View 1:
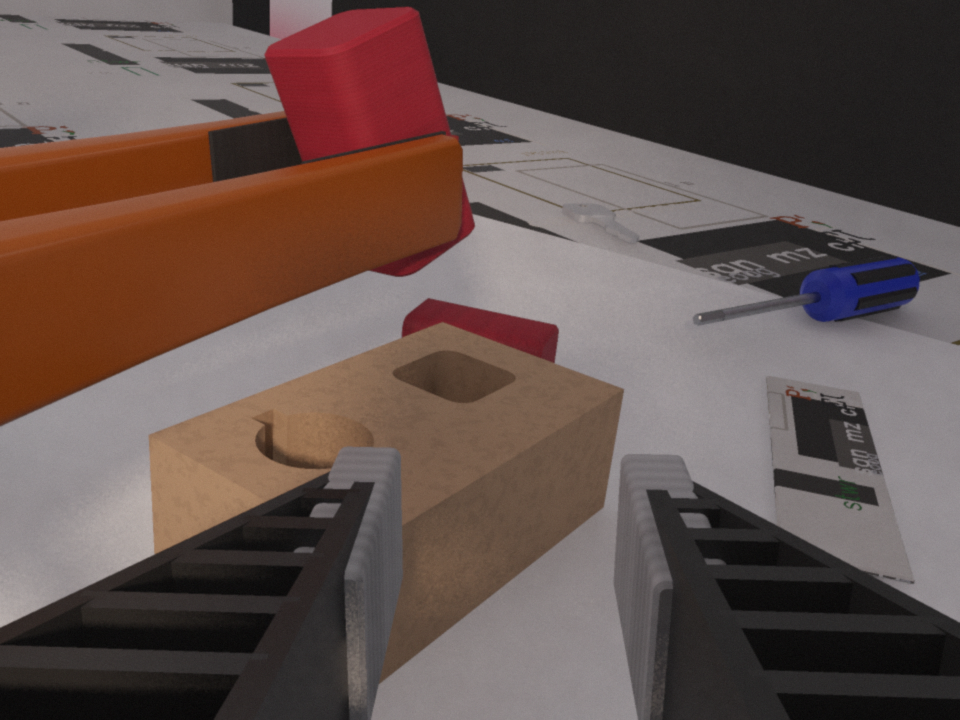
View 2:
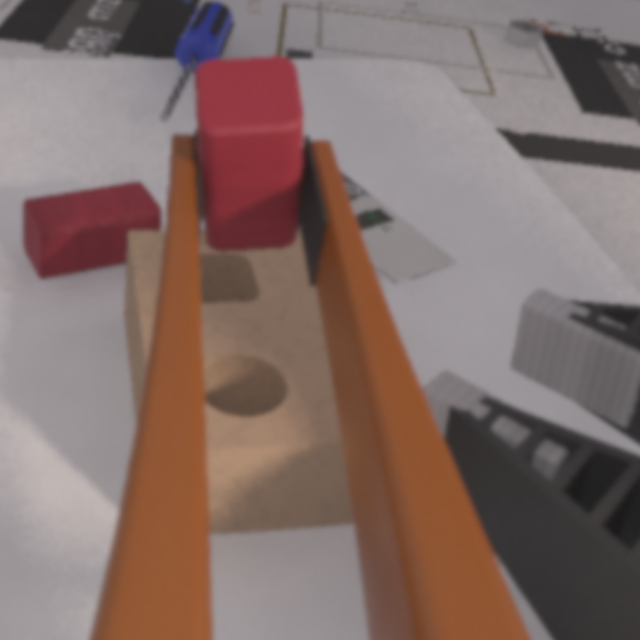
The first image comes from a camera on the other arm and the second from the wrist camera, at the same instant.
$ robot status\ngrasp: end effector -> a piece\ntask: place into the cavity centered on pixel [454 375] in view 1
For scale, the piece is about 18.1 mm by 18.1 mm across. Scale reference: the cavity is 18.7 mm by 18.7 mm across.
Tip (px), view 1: (407, 246)
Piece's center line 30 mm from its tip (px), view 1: (349, 61)
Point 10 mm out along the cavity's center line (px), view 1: (459, 325)
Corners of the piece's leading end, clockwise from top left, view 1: (337, 263), (407, 216), (478, 228), (407, 279)
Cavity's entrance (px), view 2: (215, 277)
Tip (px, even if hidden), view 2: (249, 215)
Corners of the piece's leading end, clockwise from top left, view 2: (206, 185), (287, 180), (295, 246), (209, 251)
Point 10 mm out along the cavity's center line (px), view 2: (219, 241)
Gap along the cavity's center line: 0.0288 m
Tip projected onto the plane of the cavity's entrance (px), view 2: (233, 327)
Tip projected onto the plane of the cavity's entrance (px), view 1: (396, 407)
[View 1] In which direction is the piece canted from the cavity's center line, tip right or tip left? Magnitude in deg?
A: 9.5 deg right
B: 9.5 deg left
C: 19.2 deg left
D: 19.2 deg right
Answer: D
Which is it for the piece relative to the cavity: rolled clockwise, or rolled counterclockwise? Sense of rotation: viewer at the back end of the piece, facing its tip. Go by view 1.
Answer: Clockwise
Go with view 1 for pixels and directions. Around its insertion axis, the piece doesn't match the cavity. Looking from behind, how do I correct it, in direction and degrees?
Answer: Counter-clockwise by 5.7°
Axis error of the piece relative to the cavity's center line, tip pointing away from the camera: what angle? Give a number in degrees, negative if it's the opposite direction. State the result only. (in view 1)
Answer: 9.1
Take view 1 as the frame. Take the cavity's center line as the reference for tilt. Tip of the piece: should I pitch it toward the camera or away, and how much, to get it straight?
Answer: Toward, 9.1°
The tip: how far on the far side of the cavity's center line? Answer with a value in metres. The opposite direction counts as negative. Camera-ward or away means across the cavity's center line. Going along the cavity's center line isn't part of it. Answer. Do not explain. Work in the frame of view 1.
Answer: -0.0152
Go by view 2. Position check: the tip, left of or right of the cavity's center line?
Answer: Right
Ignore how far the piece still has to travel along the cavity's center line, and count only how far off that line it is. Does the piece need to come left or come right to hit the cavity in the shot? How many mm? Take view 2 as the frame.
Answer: Left, 5.5 mm
